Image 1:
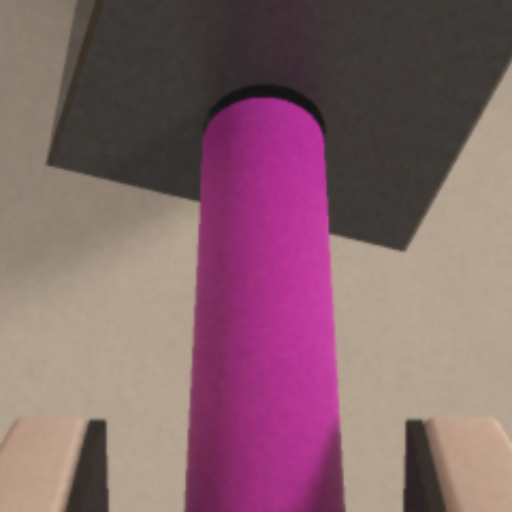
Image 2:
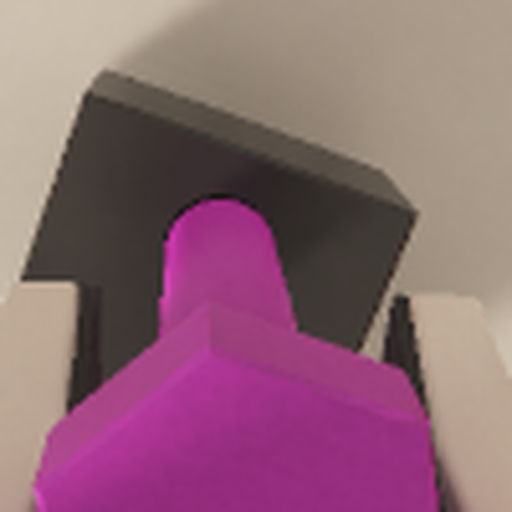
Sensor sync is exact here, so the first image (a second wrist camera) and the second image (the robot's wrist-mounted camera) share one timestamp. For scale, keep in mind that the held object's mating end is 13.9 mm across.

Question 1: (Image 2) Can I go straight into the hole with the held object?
Yes. It's lined up and straight, so guide it straight in.
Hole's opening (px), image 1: [264, 132]
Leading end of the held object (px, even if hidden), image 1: [263, 141]
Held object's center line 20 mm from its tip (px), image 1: [263, 265]
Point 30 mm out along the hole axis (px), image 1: [266, 325]
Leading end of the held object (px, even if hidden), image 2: [220, 251]
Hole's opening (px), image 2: [218, 248]
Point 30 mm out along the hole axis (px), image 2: [223, 312]
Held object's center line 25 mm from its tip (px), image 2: [225, 304]
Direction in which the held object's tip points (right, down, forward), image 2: [-0.05, -0.39, 0.92]
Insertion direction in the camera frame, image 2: [-0.05, -0.39, 0.92]
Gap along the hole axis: 1.6 mm
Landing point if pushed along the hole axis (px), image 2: [220, 248]
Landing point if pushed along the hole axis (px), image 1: [263, 133]

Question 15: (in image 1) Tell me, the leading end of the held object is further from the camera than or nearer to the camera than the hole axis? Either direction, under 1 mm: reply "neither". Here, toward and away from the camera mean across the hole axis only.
neither
